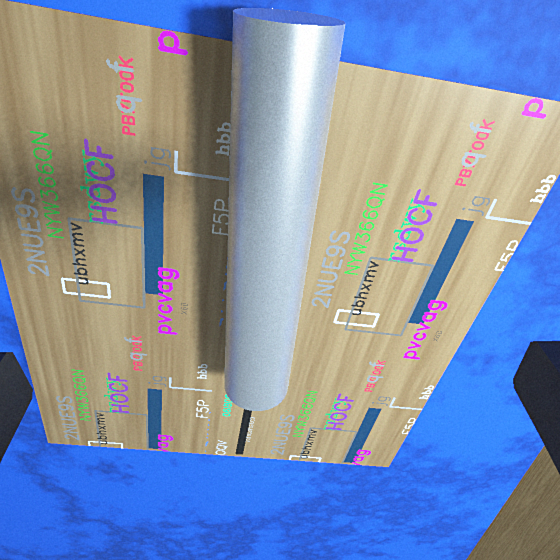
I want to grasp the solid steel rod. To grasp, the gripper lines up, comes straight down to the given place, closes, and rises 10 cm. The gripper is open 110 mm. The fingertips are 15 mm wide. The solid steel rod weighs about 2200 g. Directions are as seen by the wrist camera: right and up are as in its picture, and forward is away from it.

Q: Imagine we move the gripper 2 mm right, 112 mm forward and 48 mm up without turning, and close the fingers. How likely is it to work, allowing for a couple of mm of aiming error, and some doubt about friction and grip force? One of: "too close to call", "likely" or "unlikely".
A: unlikely
